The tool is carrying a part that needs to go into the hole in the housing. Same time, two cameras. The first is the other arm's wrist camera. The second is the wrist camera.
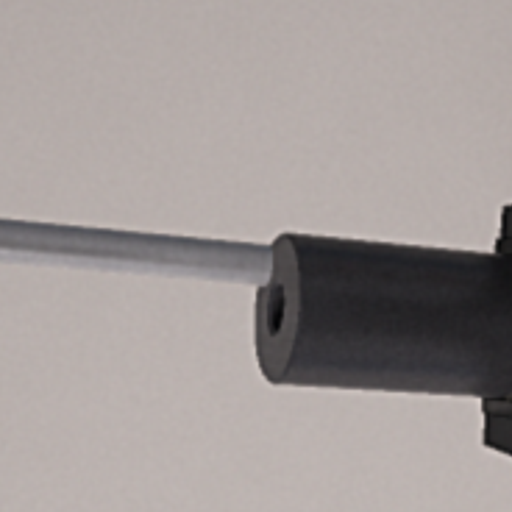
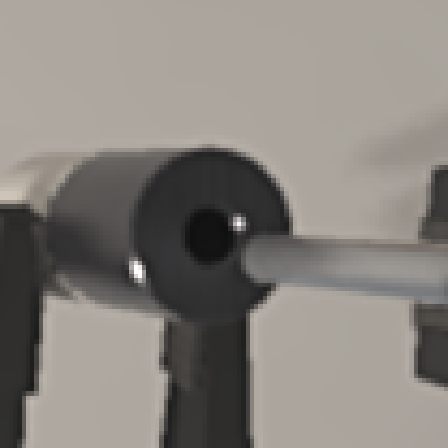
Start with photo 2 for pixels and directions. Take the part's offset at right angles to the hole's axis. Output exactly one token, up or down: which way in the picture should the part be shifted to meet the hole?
up
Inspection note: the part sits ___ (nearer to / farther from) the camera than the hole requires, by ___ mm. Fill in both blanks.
Farther from, 4.8 mm
